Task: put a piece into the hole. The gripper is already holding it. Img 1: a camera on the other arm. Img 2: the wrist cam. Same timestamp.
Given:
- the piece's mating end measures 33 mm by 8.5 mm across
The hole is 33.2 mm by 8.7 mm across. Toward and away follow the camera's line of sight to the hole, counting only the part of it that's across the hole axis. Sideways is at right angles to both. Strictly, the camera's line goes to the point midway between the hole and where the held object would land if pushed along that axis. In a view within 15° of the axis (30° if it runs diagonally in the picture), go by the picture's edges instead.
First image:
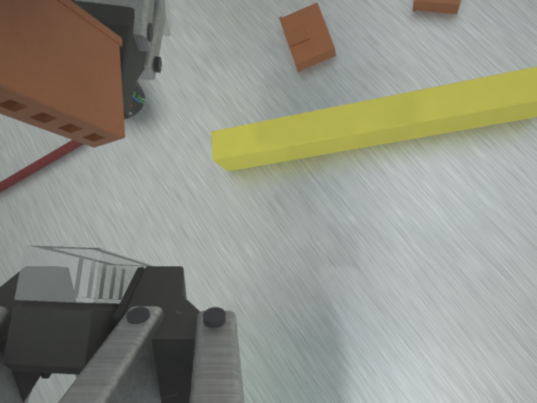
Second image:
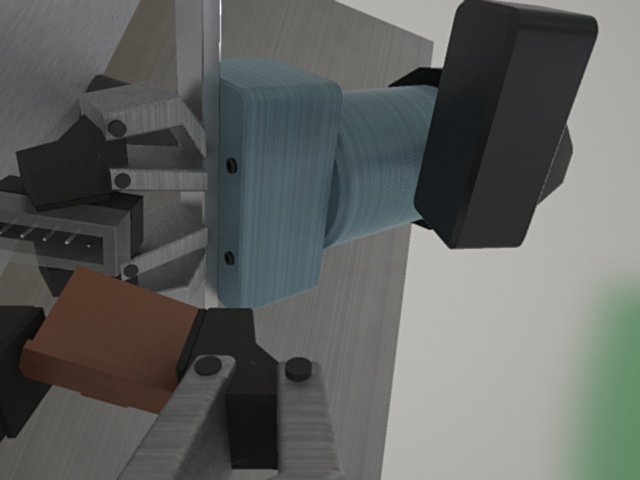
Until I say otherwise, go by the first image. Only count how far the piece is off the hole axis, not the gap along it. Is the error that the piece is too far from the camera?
No

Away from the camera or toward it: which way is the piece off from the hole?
toward

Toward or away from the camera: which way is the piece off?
Toward the camera

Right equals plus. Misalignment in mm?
-15.8 mm

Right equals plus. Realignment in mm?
15.8 mm

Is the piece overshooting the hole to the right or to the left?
left

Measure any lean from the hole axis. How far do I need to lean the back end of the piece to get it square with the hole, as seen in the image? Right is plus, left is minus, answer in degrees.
10°
